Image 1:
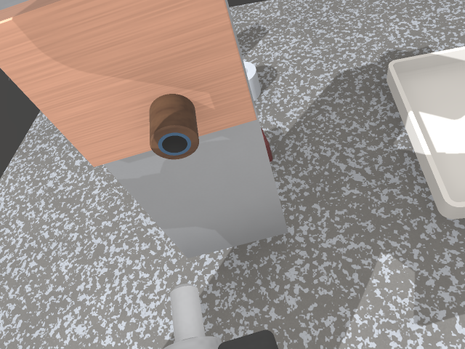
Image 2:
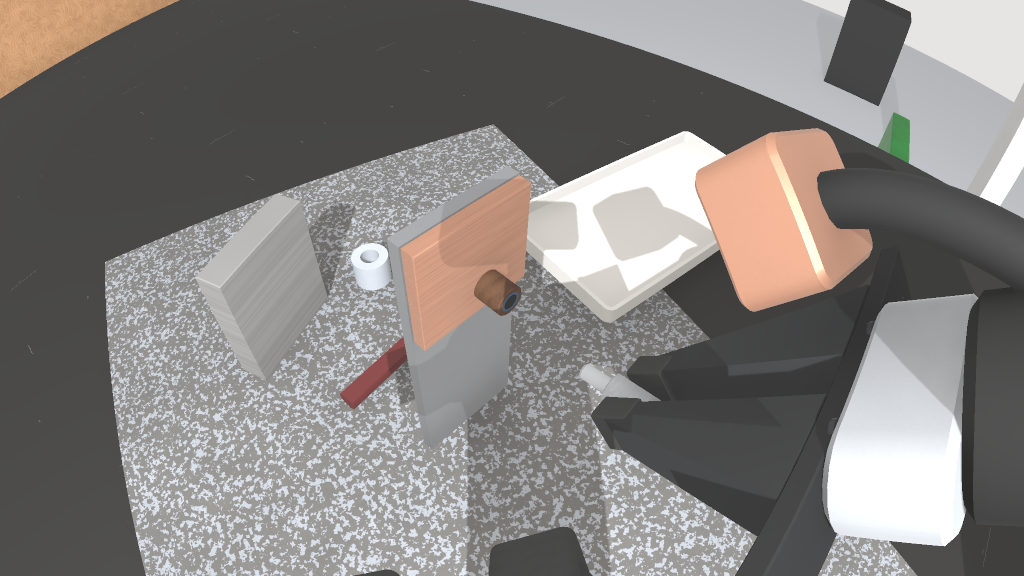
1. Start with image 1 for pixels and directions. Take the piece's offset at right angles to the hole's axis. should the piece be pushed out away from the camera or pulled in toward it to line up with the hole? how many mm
pulled in toward the camera, 4.6 mm

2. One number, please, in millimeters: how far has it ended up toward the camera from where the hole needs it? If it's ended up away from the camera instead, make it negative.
-4.6 mm

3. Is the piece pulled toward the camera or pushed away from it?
pushed

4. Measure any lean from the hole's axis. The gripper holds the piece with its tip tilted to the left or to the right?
The tip is tilted to the left.
